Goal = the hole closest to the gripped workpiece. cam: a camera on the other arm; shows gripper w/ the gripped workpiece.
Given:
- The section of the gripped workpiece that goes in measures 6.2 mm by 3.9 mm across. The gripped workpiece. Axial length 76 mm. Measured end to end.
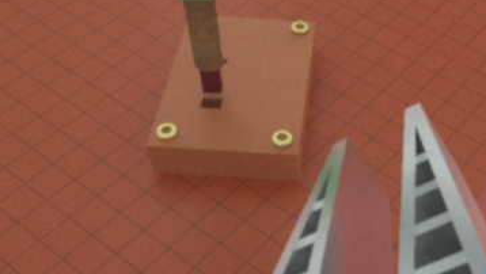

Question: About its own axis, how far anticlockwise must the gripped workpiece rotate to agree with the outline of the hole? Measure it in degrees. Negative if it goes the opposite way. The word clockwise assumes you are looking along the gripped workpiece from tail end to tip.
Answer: -6
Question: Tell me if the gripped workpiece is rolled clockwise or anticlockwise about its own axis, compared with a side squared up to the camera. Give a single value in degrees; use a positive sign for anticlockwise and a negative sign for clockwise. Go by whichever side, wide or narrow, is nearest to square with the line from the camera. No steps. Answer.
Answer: -10
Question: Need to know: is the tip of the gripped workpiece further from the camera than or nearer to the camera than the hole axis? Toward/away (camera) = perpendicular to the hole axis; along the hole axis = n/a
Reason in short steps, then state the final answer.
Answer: Tip at (213, 89), hole at (211, 103)
Gap along the axis ≈ 2.3 mm
Pushed straight in, it lands at (213, 94)
Its miss has a component of 8.9 px further from the camera
Scale that way ≈ 2.06 px/mm
Offset = 8.9 / 2.06 = 4.3 mm
Final answer: further
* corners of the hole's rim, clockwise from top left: (202, 98), (222, 99), (220, 108), (199, 107)
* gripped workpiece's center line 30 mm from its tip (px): (201, 17)
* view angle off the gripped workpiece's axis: 47 degrees
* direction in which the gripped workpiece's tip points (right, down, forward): [-0.06, 0.65, 0.76]
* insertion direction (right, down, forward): [-0.05, 0.65, 0.76]
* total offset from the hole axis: 4.5 mm
